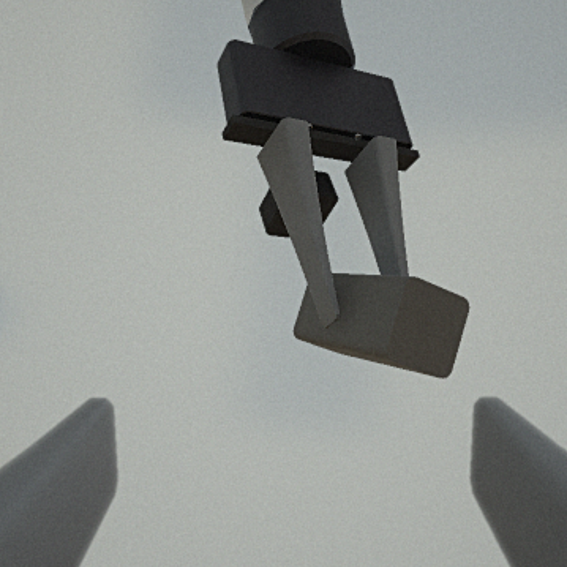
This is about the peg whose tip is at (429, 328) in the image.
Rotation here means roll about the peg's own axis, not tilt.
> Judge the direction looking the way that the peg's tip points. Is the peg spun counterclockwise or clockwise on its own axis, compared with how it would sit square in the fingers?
counterclockwise
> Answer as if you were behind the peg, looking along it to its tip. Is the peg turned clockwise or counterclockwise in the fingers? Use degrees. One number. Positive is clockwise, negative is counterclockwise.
-15
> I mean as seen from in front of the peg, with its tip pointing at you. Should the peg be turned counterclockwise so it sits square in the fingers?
yes
